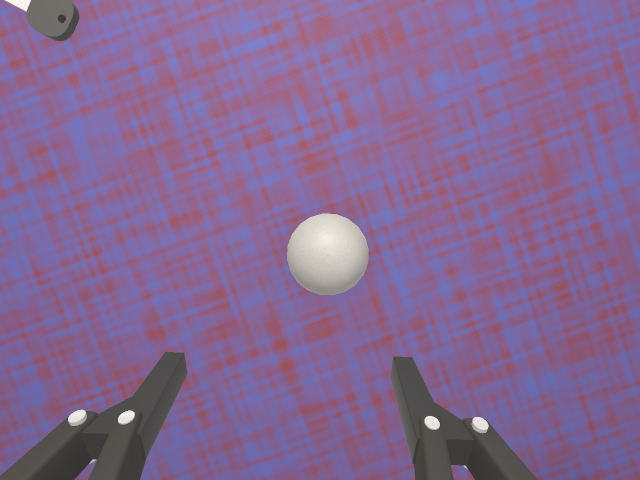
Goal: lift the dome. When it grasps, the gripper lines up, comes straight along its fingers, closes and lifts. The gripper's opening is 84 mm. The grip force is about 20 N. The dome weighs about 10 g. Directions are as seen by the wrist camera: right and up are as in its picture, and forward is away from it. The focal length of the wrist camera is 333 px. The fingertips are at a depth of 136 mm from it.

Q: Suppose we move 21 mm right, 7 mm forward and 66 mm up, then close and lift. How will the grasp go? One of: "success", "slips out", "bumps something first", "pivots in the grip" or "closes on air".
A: closes on air
